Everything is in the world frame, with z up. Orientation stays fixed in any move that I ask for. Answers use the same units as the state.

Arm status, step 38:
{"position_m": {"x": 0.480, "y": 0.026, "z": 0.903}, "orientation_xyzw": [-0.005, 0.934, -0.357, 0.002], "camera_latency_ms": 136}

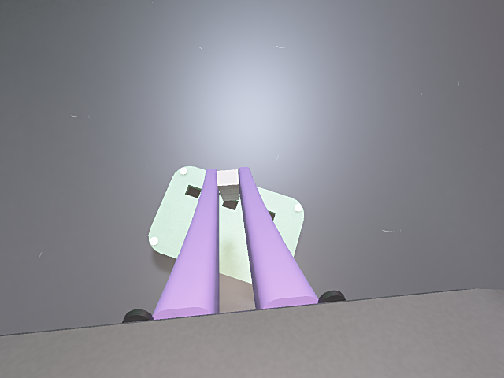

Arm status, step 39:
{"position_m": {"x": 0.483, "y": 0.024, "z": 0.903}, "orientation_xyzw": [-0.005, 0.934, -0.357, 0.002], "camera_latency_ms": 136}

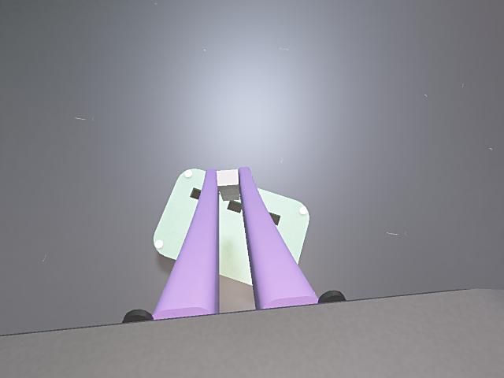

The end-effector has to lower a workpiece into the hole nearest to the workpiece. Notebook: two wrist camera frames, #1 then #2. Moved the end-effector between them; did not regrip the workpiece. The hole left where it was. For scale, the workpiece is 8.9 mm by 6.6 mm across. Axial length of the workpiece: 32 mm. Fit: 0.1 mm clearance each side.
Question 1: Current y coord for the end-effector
0.024
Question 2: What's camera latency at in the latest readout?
136 ms
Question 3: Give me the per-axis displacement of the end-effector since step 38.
{"x": 0.003, "y": -0.002, "z": 0.000}
